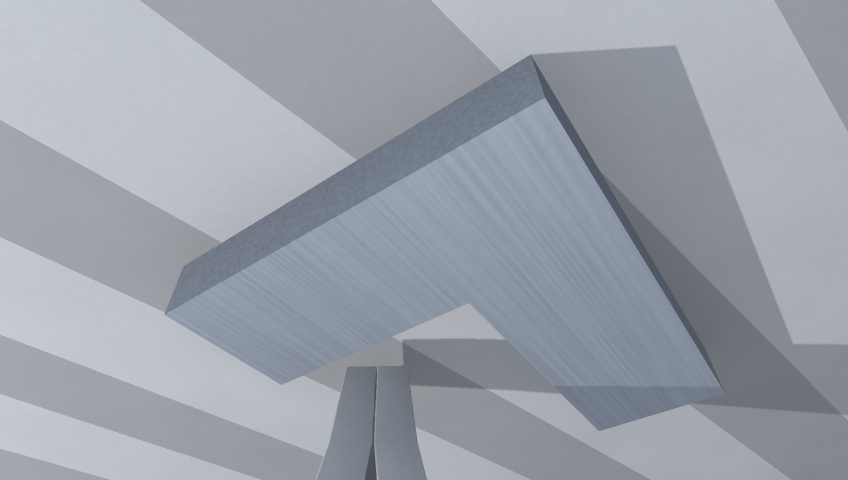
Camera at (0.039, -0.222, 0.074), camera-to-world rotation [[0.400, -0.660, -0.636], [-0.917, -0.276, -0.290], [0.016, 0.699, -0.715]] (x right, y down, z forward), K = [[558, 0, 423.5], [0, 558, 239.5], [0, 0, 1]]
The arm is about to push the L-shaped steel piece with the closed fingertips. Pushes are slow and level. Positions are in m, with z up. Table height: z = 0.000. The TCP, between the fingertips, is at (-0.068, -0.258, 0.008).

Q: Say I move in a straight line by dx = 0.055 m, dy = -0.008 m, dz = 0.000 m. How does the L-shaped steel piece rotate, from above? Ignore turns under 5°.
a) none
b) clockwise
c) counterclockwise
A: a

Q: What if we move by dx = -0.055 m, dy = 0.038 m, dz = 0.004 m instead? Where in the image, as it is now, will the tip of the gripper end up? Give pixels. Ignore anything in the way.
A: (170, 476)
